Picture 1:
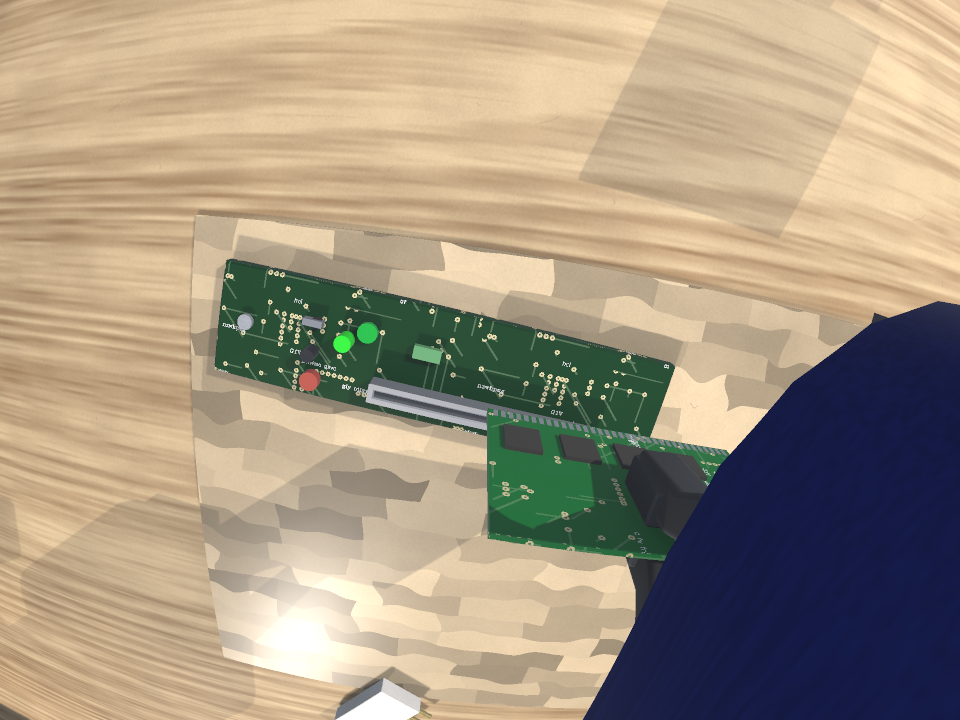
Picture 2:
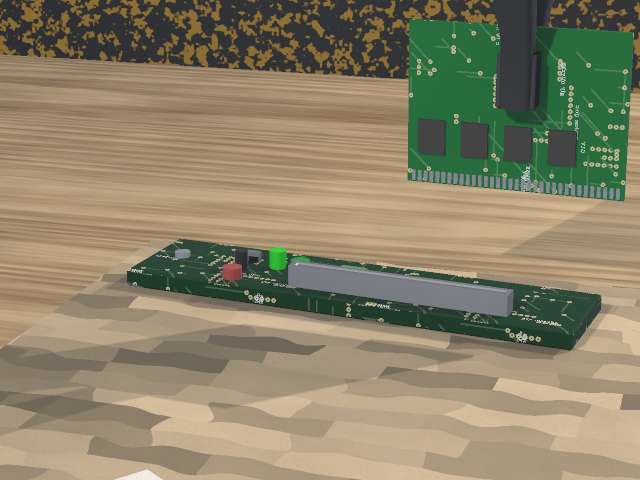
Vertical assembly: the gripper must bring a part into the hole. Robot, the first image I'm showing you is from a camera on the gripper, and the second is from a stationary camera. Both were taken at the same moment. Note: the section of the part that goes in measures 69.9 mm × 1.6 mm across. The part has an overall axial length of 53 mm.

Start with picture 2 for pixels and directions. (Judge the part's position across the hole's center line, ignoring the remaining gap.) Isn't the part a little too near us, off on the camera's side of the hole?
No
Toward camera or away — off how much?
5.7 mm away from the camera.
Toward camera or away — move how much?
5.7 mm toward the camera.
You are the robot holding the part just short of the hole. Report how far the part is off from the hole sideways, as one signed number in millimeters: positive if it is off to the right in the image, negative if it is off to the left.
+35.8 mm
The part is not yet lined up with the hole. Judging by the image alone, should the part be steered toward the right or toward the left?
Toward the left
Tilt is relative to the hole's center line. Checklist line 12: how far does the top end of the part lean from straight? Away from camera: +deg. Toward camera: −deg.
-2°
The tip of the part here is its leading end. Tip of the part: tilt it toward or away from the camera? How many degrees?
Toward, 2°
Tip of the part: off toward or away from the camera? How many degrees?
Away, 2°
